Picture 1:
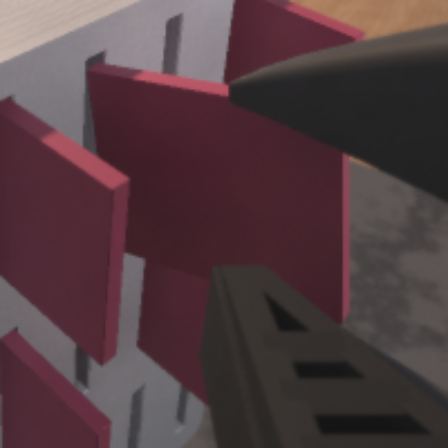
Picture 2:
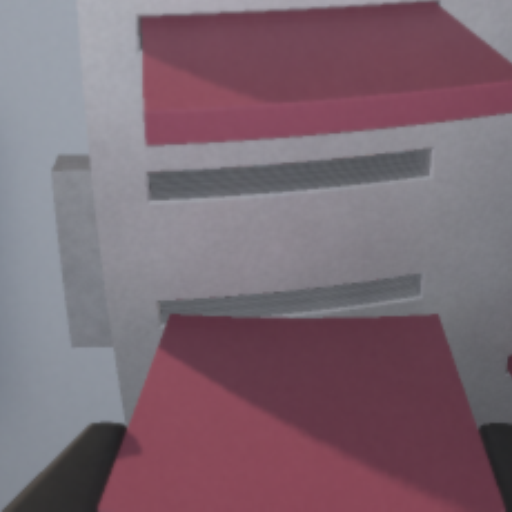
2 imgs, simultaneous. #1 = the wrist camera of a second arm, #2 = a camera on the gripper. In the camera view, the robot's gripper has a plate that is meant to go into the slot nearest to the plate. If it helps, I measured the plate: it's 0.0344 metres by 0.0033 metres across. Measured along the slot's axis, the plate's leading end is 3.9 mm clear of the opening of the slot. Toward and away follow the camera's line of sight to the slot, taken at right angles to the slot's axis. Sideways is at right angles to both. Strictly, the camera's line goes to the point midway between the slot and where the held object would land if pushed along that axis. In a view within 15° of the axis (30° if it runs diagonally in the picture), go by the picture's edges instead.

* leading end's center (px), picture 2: (304, 327)
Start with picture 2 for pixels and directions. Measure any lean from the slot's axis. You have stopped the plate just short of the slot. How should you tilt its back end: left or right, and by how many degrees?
Right, 8°
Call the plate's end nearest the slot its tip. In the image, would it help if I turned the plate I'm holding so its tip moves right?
No
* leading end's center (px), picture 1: (102, 158)
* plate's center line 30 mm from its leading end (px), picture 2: (302, 465)
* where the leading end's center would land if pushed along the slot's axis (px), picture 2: (298, 310)
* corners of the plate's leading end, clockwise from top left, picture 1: (85, 70), (96, 62), (118, 237), (108, 247)
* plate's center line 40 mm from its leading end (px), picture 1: (340, 219)
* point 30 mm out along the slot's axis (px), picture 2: (349, 467)
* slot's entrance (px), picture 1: (92, 142)
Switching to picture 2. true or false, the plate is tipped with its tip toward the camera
false
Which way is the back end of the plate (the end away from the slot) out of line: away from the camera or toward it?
Toward it
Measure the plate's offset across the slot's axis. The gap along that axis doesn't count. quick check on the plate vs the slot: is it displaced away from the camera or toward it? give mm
away from the camera, 1.4 mm
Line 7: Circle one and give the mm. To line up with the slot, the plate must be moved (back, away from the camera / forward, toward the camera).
Forward, toward the camera, 1.4 mm
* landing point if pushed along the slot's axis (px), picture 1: (86, 147)
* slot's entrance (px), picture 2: (294, 303)
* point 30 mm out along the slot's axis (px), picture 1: (233, 234)
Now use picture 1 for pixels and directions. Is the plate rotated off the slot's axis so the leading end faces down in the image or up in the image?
down
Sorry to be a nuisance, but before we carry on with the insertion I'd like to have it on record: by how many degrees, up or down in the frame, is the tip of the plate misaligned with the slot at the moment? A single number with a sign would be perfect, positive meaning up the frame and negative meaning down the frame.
-16°
